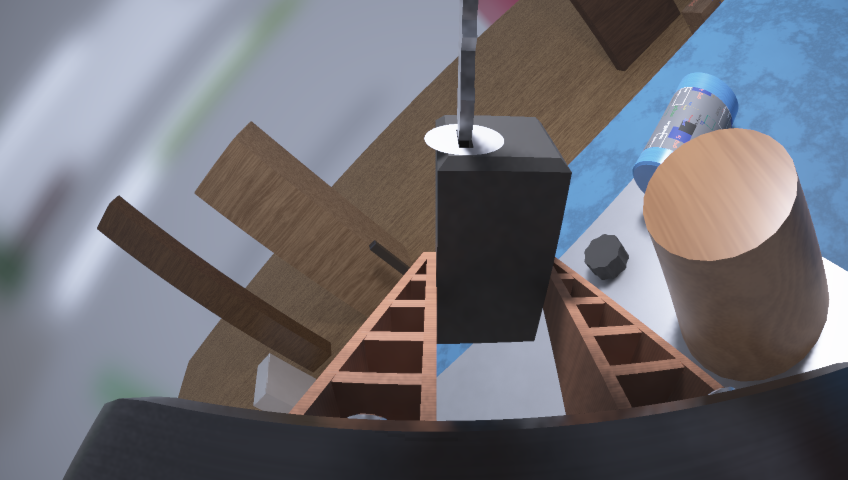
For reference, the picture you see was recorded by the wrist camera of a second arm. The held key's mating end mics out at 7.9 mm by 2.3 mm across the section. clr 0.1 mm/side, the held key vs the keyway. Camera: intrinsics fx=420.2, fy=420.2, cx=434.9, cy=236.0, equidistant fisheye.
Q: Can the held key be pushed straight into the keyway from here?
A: Yes. It's lined up and straight, so guide it straight in.
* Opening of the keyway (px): [464, 138]
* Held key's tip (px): [464, 137]
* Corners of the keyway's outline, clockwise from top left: [456, 129], [469, 129], [473, 148], [458, 148]
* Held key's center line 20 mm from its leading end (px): [467, 23]
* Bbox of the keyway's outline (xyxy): [456, 129, 473, 148]
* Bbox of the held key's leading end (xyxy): [457, 135, 471, 140]
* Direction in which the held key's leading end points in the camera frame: [0.00, 0.80, 0.59]
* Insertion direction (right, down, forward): [0.00, 0.80, 0.59]
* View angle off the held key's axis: 67 degrees
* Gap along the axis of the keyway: 0.1 mm
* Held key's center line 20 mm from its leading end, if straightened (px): [467, 23]
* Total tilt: 0 degrees
